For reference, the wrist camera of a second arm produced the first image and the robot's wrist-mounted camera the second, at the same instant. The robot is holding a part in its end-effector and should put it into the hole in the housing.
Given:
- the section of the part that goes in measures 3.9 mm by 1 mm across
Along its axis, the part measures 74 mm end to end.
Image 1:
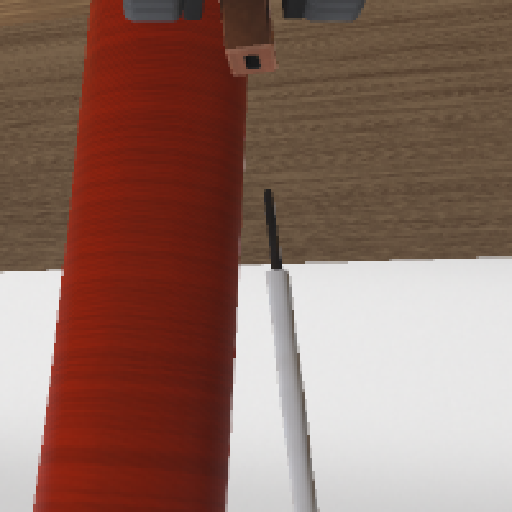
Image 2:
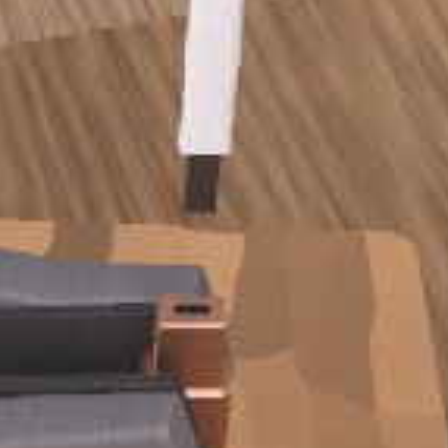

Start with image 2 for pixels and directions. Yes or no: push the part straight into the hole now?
Yes. It's lined up and straight, so push it straight in.
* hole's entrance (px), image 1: (252, 62)
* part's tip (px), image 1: (268, 194)
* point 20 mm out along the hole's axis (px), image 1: (271, 221)
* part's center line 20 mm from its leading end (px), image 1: (288, 366)
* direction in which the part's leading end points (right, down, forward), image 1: [-0.06, -0.93, 0.35]
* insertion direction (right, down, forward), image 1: [-0.06, -0.93, 0.35]
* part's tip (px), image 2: (199, 209)
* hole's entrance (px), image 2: (192, 309)
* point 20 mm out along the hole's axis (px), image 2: (202, 189)
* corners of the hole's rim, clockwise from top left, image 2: (174, 304), (208, 305), (209, 314), (175, 313)
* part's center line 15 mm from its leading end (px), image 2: (207, 112)
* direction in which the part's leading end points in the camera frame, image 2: [-0.01, 0.83, 0.55]
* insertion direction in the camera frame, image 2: [-0.01, 0.83, 0.55]
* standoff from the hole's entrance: 0.017 m
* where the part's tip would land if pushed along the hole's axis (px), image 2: (191, 309)
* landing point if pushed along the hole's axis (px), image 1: (252, 61)
